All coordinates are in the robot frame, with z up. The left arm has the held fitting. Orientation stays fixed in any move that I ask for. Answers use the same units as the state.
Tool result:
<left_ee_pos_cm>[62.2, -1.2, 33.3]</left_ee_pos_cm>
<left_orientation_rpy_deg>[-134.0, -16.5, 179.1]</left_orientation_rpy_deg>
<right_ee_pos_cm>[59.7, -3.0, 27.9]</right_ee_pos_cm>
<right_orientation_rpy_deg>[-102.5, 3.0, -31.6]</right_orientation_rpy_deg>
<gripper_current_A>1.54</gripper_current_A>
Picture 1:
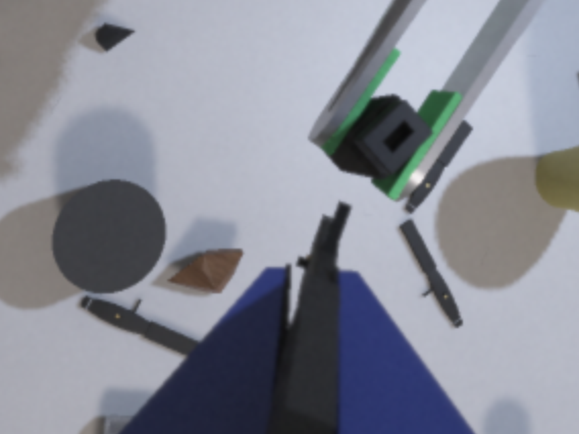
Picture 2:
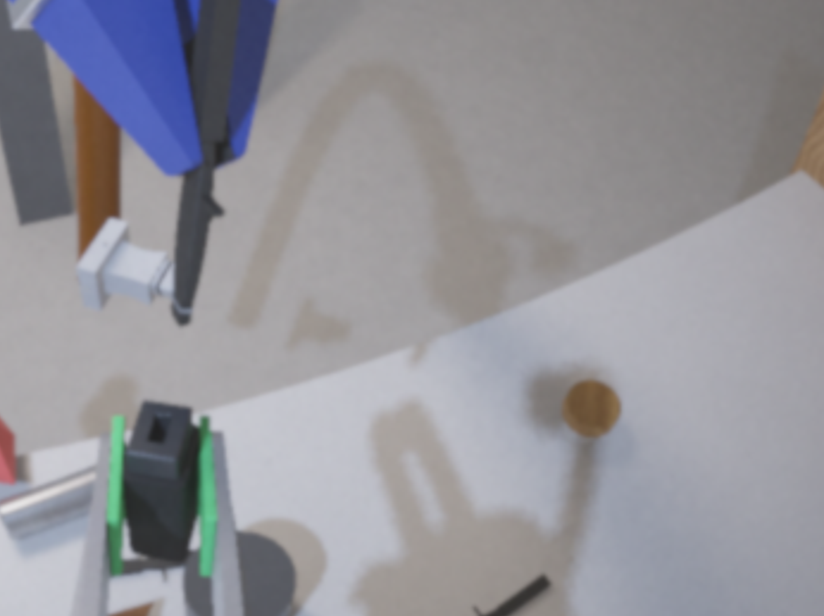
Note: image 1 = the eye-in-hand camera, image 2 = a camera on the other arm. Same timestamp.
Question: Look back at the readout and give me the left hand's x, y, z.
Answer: [62.2, -1.2, 33.3]
